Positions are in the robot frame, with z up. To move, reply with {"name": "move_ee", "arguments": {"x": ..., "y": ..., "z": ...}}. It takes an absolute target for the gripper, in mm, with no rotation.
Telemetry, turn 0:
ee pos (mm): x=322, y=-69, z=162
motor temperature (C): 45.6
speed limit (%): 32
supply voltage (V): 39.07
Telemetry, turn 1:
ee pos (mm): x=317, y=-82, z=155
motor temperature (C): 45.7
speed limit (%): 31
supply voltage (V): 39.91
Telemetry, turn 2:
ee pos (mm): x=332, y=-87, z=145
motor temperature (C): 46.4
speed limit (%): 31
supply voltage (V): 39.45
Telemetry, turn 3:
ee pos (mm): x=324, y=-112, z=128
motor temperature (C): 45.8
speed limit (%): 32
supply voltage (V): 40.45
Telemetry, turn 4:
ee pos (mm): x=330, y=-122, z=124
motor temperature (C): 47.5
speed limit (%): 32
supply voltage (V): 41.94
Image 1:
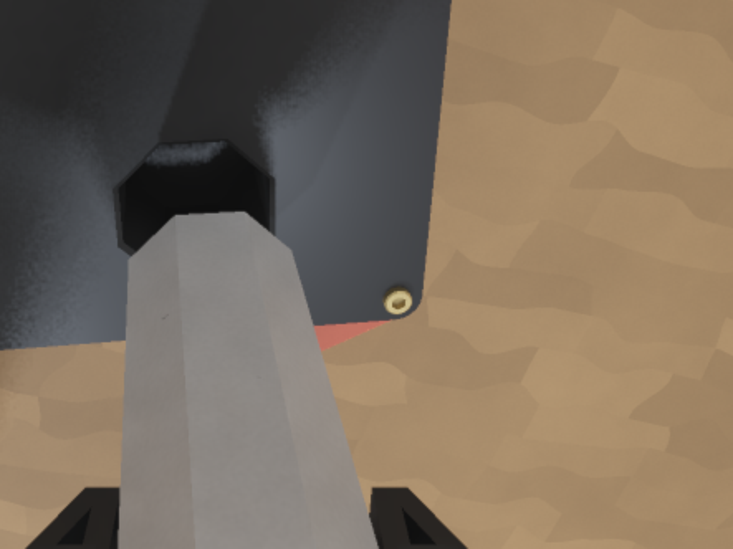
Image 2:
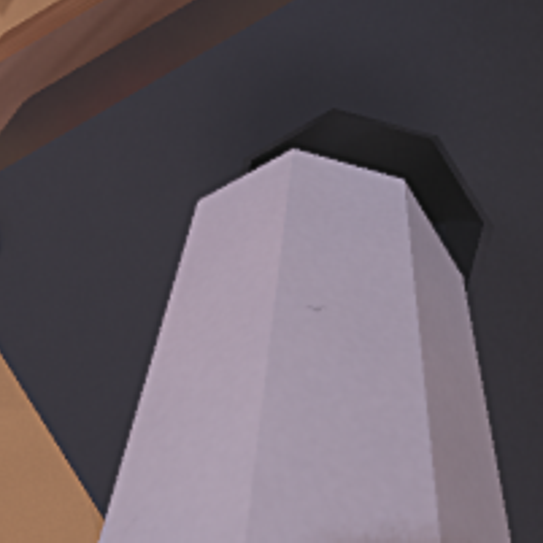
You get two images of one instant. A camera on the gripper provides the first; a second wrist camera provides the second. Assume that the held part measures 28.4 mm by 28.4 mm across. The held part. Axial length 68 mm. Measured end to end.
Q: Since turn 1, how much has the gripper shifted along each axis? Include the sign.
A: x=13, y=-40, z=-31

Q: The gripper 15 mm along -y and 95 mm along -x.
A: {"name": "move_ee", "arguments": {"x": 235, "y": -137, "z": 124}}

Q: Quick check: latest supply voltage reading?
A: 41.94 V
